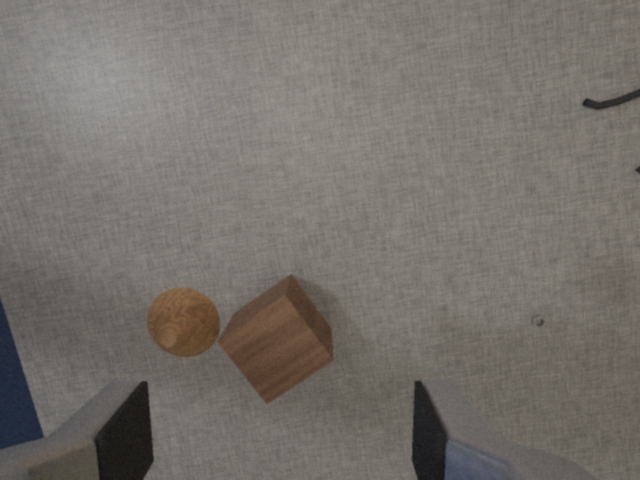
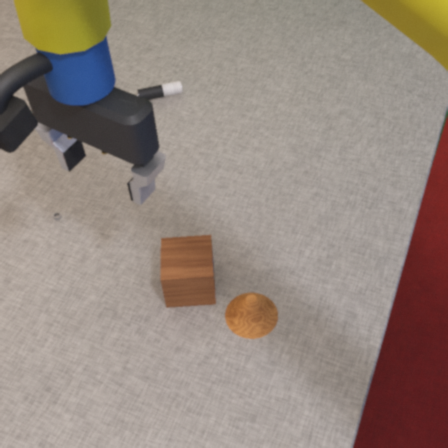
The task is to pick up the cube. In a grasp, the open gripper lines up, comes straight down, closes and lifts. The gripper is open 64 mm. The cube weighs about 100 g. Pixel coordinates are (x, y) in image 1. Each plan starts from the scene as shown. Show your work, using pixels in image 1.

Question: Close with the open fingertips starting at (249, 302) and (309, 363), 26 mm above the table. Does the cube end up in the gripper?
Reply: Way in: clear.
The fingers overlap it by 30 mm from their tips.
Width at the pads: 58 mm
Once gripped, the pads press on it about 5° from head-on.
Weight: about 100 g
Center of mass: (279, 334), 1 mm horizontally from the middle of where it's gripped
The pads can hold that.
Answer: Yes.

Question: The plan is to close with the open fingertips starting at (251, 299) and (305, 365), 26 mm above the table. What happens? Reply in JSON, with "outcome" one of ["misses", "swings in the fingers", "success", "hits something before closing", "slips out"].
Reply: Way in: clear.
The fingers overlap it by 30 mm from their tips.
Width at the pads: 56 mm
Once gripped, the pads press on it head-on.
Weight: about 100 g
Center of mass: (279, 334), 1 mm horizontally from the middle of where it's gripped
The pads can hold that.
Answer: {"outcome": "success"}

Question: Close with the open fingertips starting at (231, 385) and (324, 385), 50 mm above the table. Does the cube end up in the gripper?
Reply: Way in: clear.
The fingers overlap it by 6 mm from their tips.
They meet a corner or a slope.
That's too steep for friction to hold.
Answer: No.
